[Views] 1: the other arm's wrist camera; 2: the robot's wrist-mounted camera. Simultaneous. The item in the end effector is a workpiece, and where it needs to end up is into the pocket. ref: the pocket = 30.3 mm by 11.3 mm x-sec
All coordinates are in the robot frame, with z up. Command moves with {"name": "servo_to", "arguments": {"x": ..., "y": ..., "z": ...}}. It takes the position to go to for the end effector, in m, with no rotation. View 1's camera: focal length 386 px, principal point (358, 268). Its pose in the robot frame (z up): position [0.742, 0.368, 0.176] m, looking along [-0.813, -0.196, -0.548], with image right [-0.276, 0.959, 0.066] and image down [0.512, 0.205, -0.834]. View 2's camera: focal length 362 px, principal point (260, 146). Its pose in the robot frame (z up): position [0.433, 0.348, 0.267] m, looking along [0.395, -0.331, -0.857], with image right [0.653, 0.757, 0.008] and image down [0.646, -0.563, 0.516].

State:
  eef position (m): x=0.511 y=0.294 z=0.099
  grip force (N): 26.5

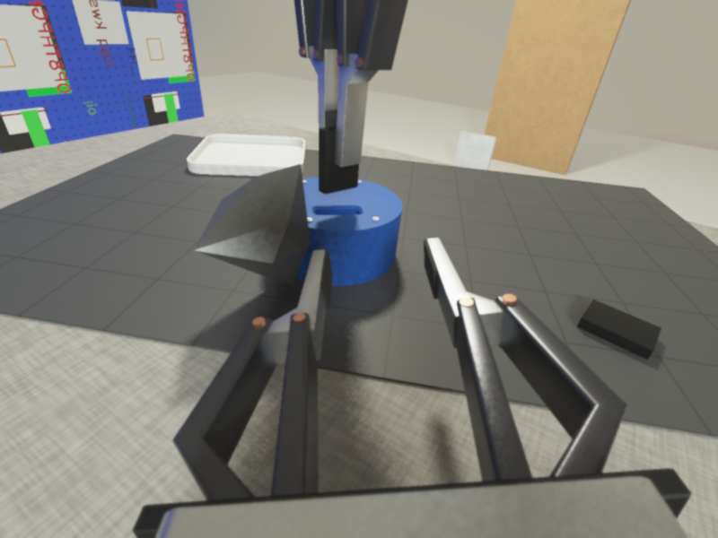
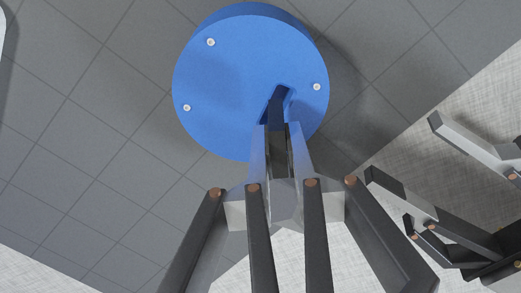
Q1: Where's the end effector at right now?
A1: x=0.511 y=0.294 z=0.099
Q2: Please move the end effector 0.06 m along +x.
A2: {"name": "servo_to", "arguments": {"x": 0.571, "y": 0.294, "z": 0.099}}
